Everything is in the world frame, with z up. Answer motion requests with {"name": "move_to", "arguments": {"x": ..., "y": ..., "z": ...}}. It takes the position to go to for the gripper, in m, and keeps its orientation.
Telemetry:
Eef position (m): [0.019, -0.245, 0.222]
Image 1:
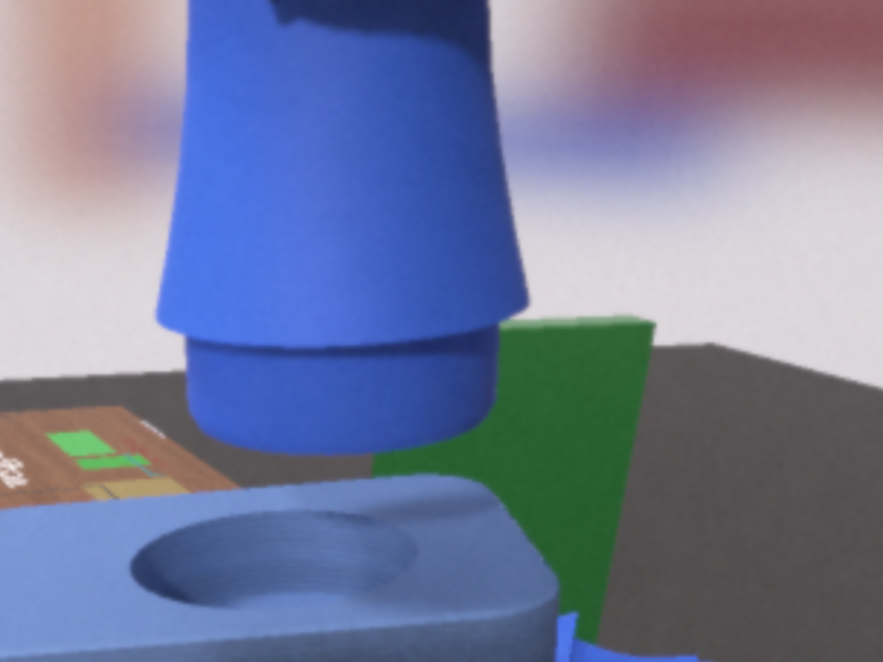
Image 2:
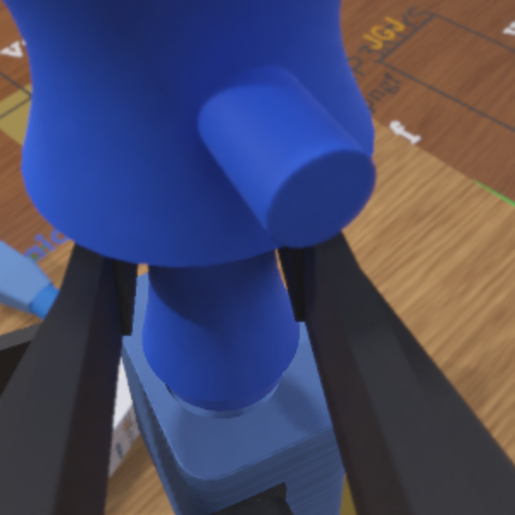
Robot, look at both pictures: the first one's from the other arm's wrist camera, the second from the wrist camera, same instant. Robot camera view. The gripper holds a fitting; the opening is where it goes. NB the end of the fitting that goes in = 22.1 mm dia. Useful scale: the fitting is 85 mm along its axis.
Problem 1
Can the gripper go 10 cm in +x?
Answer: {"name": "move_to", "arguments": {"x": 0.119, "y": -0.245, "z": 0.222}}
